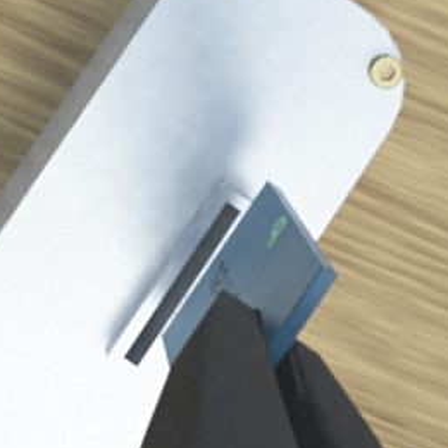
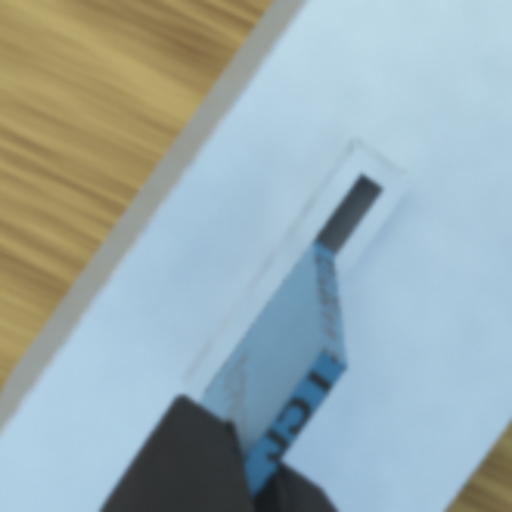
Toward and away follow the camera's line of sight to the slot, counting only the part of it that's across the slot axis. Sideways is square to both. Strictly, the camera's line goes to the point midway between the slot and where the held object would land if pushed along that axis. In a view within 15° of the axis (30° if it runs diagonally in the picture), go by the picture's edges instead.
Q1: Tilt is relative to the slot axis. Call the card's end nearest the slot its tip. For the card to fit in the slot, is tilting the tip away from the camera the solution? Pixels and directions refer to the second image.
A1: No

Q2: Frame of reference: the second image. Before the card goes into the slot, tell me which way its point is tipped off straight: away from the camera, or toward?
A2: Away

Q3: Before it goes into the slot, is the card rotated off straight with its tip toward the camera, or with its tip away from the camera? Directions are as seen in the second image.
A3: It's rotated with its tip away from the camera.

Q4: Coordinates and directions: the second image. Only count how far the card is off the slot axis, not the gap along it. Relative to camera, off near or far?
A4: Far

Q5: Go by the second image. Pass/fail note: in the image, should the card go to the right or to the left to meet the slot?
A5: To the right
